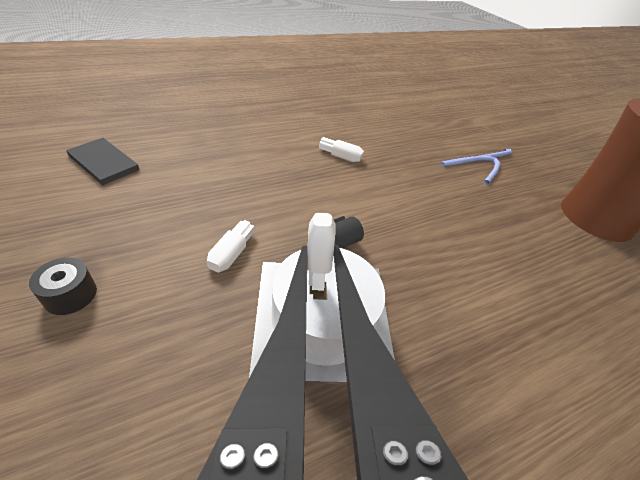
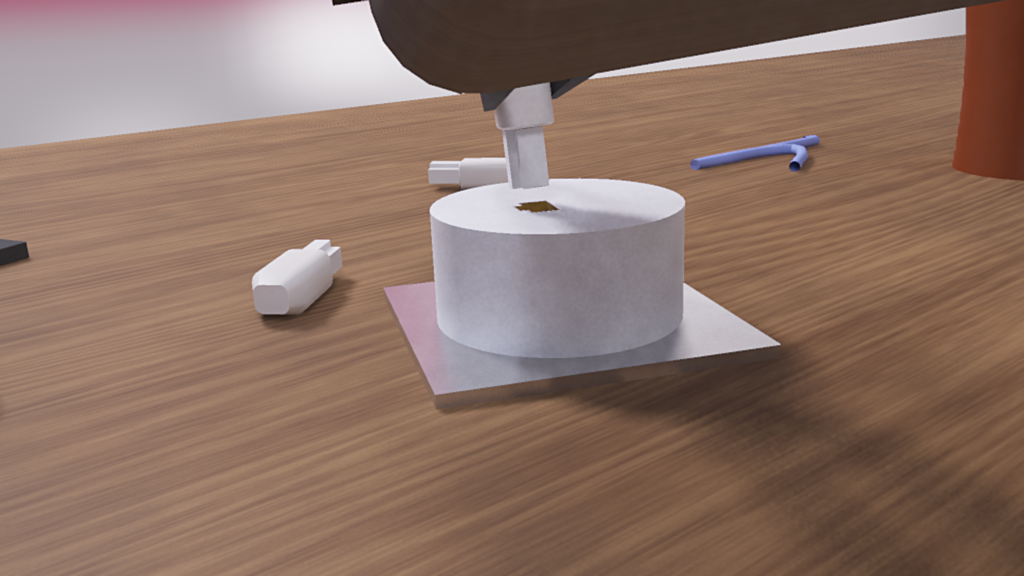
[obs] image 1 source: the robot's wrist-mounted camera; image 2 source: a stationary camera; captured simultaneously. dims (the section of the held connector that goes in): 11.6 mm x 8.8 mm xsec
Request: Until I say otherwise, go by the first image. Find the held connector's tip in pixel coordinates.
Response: (318, 282)

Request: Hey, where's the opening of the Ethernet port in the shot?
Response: (320, 290)

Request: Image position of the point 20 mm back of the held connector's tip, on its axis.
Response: (320, 256)

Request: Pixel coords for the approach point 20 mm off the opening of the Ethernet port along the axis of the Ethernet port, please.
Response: (324, 267)

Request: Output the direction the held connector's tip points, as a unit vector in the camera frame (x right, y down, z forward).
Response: [-0.04, 0.77, 0.64]

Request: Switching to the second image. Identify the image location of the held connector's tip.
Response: (532, 185)

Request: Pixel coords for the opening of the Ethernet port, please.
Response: (539, 206)

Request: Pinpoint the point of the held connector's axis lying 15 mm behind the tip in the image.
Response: (524, 126)

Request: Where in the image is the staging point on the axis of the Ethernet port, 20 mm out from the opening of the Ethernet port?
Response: (536, 127)

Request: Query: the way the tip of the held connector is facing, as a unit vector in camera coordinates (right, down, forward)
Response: [0.12, 0.97, 0.23]

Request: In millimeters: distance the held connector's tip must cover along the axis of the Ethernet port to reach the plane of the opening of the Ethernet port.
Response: 5 mm

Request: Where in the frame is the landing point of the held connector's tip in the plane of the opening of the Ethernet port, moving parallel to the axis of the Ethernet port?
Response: (532, 206)

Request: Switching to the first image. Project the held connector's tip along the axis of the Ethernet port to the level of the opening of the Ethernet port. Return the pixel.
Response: (317, 288)

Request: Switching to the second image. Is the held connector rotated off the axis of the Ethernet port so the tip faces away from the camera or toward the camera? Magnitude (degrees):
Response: 4° toward

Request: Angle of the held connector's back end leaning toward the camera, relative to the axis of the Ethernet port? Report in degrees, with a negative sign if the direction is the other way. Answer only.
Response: -4

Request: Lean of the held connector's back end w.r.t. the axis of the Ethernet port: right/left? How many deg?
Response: 5° left

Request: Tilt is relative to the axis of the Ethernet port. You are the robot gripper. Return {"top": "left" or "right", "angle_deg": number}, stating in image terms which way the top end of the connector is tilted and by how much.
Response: {"top": "left", "angle_deg": 5}

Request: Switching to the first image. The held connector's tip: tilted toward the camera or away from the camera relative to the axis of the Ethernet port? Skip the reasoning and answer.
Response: Toward
